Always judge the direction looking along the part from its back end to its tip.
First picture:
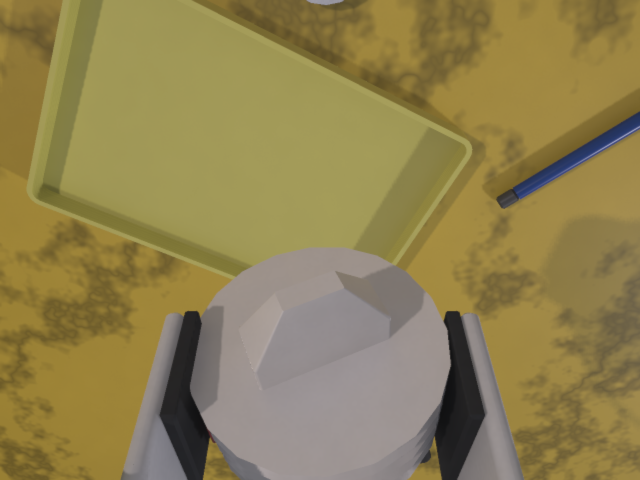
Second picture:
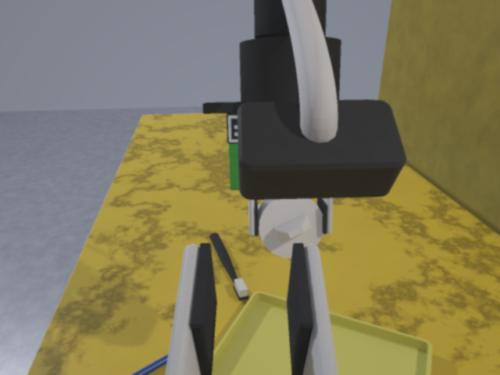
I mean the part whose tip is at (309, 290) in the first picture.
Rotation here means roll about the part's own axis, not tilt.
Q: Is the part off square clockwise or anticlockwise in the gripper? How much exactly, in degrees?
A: 22° clockwise
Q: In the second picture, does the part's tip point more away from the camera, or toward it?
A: Toward
